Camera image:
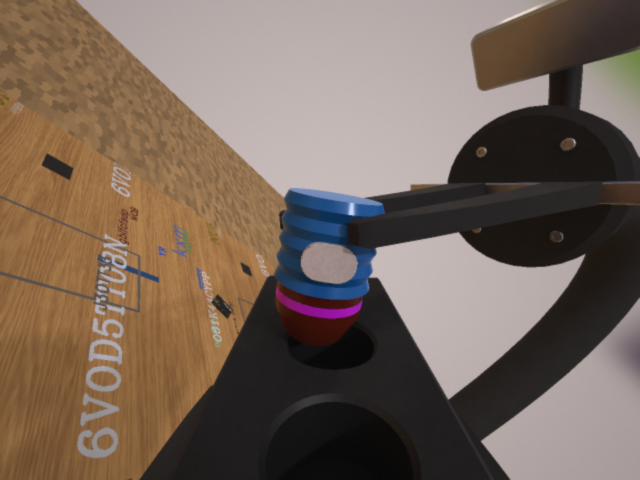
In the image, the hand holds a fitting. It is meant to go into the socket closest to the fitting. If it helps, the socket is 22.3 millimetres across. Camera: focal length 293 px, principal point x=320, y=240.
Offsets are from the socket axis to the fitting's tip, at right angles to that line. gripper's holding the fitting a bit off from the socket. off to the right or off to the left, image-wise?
to the left

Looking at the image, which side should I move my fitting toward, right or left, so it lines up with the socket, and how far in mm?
Right, 5 mm

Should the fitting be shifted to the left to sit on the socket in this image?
No

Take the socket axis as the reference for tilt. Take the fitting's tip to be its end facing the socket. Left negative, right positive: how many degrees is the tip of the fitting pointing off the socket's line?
-8°

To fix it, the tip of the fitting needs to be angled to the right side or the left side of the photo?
It needs to be angled to the right side.

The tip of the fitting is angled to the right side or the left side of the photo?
It is angled to the left side.

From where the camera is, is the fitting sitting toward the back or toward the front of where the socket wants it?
back
